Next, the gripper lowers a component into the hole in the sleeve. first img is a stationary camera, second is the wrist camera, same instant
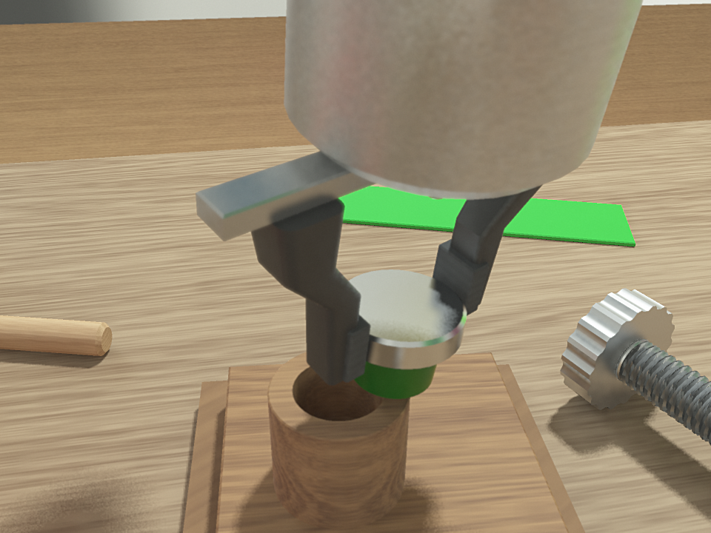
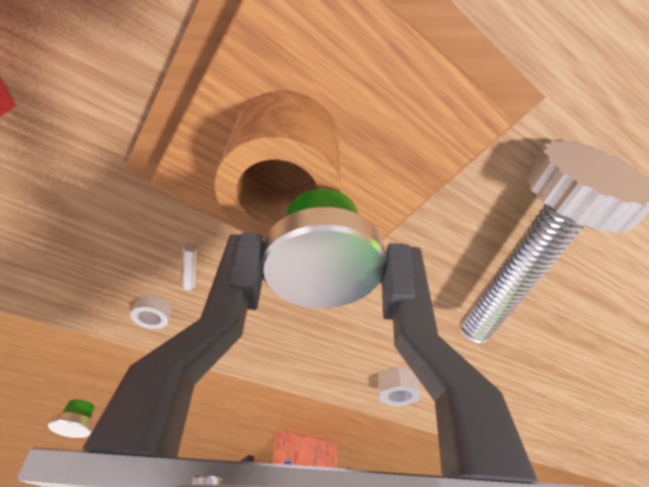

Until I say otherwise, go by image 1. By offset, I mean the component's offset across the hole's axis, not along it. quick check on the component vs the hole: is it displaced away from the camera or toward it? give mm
away from the camera, 5.0 mm
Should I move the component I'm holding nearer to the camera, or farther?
I should move it nearer.
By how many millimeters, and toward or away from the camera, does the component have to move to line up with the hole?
5.0 mm toward the camera.
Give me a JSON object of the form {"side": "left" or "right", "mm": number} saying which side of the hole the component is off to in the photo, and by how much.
{"side": "right", "mm": 15.0}
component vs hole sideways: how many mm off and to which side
15.0 mm, right
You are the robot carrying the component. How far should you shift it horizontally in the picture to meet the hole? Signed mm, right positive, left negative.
-15.0 mm
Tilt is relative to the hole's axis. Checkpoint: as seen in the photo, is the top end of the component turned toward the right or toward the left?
right
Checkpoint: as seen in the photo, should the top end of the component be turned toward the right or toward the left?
left
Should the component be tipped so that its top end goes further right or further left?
left
